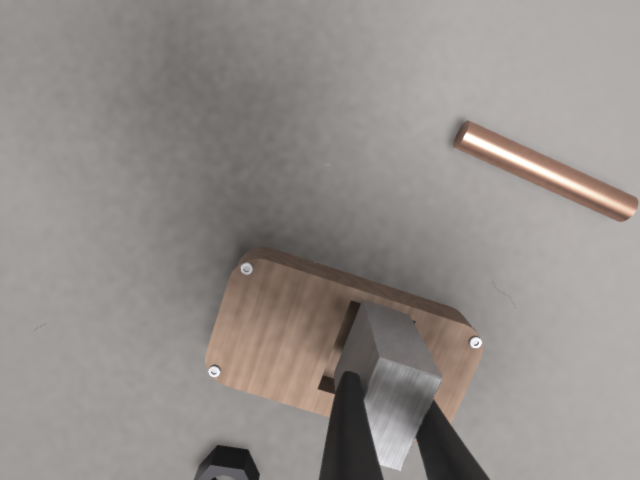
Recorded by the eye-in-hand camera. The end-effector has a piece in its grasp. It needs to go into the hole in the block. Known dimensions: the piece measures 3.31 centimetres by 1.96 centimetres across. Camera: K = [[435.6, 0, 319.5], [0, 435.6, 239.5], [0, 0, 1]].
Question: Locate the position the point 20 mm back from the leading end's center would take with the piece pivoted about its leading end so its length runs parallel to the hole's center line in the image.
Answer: [377, 369]

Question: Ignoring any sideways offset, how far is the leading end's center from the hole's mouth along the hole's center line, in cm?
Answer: 0.13 cm

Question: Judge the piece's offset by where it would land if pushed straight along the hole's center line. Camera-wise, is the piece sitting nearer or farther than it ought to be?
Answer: nearer

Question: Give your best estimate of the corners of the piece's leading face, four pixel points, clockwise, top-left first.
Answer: [363, 300], [407, 315], [378, 384], [335, 371]

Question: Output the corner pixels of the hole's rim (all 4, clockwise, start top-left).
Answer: [350, 300], [416, 321], [379, 408], [317, 389]

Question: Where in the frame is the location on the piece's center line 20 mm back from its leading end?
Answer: [377, 368]

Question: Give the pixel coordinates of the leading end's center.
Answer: [371, 343]

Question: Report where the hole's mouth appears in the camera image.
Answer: [365, 355]

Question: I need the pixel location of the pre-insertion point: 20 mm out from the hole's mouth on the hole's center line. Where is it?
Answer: [371, 382]

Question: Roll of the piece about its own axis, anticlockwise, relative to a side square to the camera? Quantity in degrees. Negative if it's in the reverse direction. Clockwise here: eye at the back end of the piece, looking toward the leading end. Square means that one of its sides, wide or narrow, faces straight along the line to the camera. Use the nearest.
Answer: -35

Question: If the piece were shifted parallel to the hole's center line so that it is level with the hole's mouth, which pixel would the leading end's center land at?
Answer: [370, 342]
